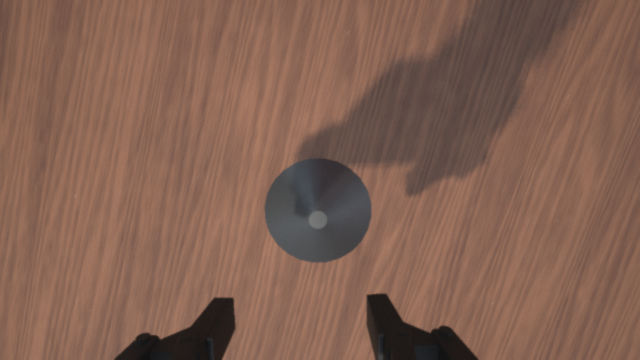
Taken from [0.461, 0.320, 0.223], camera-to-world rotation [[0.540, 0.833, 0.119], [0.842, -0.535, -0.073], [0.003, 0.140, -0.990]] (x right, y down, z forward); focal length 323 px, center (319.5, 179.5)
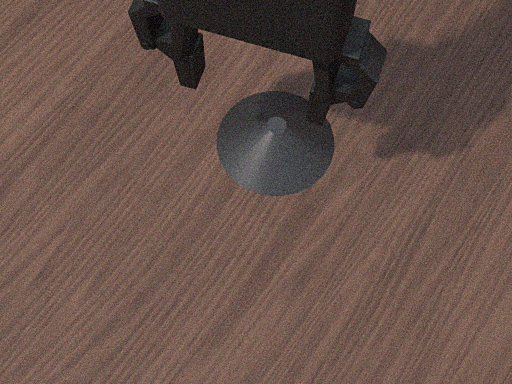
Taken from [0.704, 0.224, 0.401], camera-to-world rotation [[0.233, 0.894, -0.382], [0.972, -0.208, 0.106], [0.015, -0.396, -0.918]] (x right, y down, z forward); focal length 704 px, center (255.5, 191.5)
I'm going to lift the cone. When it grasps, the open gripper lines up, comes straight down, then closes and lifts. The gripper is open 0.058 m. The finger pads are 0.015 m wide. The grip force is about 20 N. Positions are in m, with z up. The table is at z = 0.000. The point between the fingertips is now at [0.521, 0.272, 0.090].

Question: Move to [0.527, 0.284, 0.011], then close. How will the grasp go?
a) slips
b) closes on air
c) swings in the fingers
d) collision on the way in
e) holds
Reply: a
